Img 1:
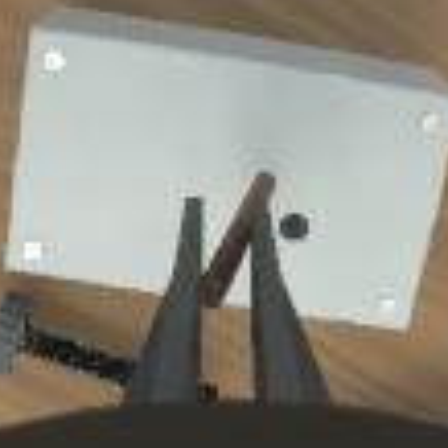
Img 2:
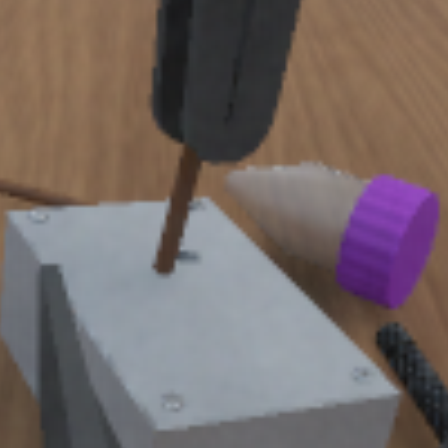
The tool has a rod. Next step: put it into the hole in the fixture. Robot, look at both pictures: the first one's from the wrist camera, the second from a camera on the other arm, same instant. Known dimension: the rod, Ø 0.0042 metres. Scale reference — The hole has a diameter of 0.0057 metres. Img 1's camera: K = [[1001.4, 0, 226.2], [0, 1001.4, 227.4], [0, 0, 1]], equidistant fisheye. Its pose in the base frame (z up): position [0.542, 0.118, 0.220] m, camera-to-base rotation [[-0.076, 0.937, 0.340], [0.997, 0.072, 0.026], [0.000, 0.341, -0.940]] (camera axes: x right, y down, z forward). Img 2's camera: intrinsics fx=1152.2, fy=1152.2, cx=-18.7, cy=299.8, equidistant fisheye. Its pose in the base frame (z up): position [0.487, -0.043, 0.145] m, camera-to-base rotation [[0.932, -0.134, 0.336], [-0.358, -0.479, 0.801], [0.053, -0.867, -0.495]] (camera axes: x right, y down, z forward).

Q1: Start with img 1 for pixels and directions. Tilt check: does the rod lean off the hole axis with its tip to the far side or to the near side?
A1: far side

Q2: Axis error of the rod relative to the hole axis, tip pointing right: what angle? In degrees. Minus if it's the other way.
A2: +10

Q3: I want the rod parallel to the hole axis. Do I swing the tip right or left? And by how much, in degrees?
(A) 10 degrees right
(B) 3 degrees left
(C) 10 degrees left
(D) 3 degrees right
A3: C

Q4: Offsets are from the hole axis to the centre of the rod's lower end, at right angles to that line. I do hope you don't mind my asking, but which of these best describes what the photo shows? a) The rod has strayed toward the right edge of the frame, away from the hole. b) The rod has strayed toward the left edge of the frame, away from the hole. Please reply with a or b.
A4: b

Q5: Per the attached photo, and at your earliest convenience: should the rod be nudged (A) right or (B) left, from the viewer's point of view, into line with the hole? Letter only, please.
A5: A

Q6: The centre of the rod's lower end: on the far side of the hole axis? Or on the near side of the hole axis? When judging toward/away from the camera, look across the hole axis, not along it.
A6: near side

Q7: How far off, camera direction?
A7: 10.6 mm too close to the camera.
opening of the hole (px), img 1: (294,228)
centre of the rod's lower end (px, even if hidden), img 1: (266,181)
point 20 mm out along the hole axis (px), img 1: (301,267)
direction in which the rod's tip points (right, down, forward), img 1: [0.17, -0.32, 0.93]
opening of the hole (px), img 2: (186,255)
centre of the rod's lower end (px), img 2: (162,271)
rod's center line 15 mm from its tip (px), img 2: (178,210)
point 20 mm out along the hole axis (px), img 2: (199,167)
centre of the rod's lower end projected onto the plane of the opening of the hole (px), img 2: (162,275)
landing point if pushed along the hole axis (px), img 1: (265,180)

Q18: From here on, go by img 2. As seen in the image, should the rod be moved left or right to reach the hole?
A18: Right

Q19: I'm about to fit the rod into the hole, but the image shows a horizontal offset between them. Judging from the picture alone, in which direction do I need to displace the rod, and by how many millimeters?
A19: Right, 4.3 mm.

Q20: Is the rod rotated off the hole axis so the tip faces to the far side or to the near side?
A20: far side

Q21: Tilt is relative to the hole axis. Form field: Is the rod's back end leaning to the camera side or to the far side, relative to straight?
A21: The back end leans 9° to the camera side.
